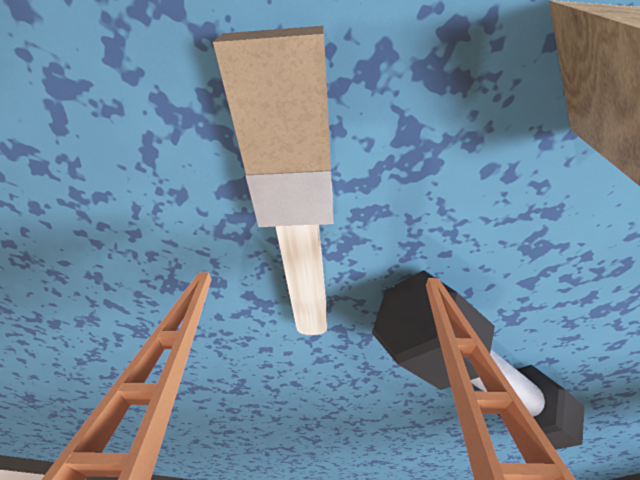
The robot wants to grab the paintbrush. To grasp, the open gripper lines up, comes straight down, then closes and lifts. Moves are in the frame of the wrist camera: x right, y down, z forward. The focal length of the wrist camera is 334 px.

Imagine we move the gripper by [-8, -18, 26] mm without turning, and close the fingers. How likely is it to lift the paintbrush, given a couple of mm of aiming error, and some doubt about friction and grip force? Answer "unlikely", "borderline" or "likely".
borderline

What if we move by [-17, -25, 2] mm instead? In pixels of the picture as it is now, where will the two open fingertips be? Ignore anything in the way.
[167, 208] and [381, 213]

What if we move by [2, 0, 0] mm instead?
[214, 276] and [431, 281]

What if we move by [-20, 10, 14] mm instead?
[172, 297] and [367, 302]

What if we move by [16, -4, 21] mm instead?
[263, 262] and [448, 267]

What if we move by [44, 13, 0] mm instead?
[328, 311] and [546, 317]

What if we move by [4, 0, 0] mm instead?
[219, 276] and [437, 281]
